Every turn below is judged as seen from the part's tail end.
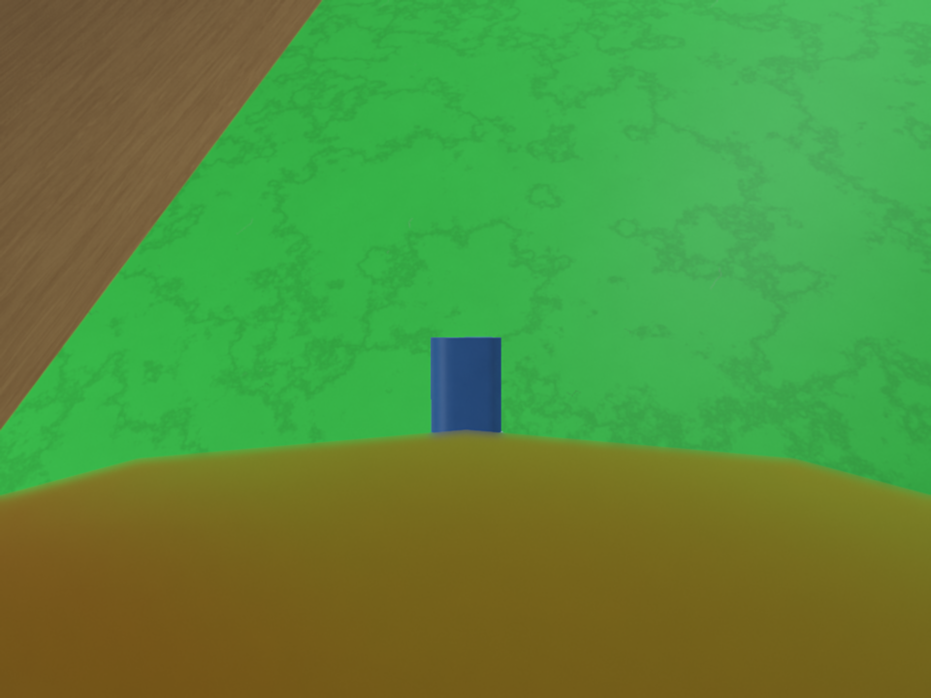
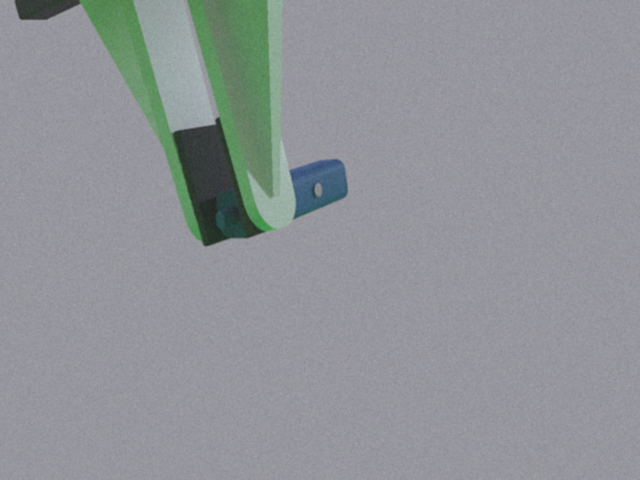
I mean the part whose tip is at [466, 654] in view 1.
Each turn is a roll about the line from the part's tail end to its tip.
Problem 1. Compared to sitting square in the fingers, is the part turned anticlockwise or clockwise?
Anticlockwise

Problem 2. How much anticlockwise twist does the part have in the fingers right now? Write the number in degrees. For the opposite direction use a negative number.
8.7

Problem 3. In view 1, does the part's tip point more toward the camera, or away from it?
Away
